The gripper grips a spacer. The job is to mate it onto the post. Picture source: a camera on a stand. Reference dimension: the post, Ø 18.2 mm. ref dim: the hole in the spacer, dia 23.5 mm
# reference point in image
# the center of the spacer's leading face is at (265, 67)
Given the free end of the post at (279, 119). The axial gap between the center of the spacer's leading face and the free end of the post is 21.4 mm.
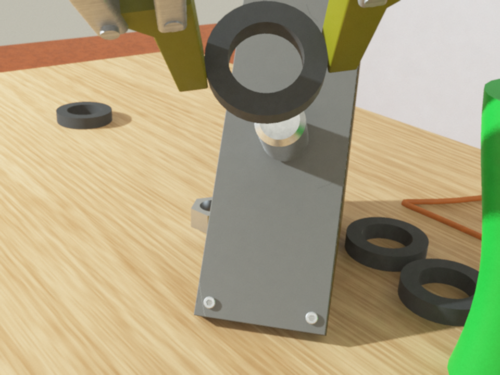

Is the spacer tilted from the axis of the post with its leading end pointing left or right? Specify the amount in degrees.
left, 7°

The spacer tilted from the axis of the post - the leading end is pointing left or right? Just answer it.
left

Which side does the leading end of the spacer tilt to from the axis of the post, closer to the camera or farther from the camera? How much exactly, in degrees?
0°

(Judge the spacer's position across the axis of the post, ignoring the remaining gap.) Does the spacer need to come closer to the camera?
Yes.

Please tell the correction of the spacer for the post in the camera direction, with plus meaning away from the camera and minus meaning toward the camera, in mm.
-11 mm

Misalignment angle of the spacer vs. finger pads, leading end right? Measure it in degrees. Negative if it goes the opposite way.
0

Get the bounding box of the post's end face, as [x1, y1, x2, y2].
[259, 100, 299, 139]

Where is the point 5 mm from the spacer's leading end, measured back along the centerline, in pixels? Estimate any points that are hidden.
(265, 61)

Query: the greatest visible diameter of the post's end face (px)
41 px

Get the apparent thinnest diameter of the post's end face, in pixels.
39 px

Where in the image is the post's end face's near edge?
(285, 138)

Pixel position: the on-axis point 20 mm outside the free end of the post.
(274, 101)

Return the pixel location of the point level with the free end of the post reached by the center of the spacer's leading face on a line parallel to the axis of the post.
(272, 90)
